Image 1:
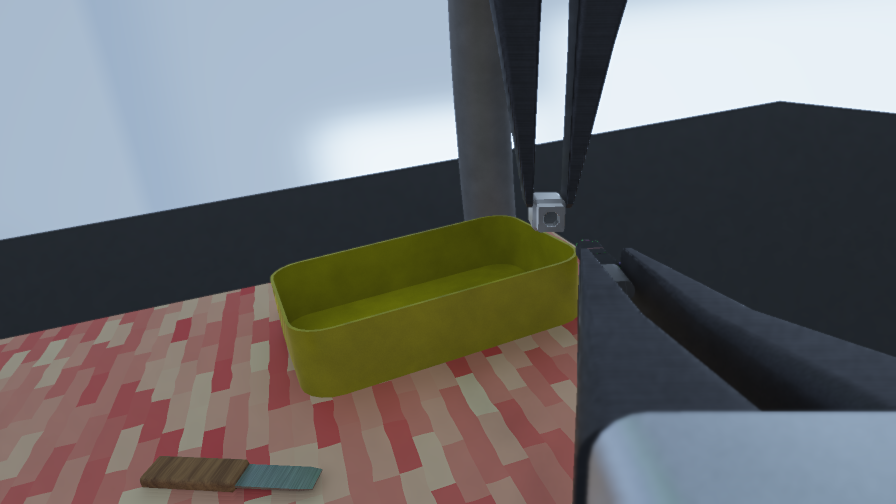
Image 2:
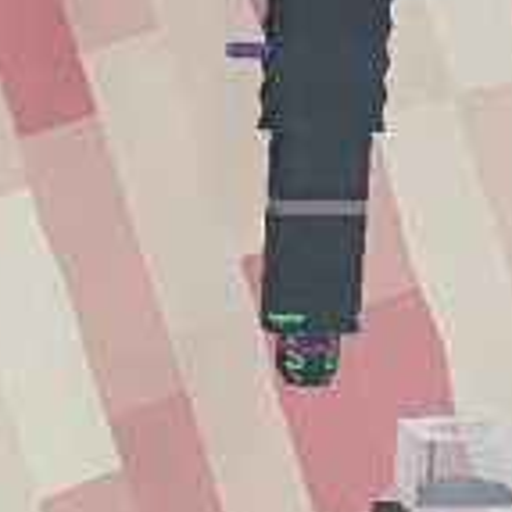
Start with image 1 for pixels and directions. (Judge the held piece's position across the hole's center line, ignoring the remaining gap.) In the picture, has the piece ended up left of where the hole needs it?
No
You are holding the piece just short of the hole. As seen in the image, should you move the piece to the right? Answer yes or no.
No
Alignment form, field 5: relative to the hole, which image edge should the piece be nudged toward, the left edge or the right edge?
Left edge
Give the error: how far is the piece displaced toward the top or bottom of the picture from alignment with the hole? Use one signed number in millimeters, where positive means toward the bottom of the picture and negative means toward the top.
+9.5 mm
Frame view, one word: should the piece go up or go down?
up
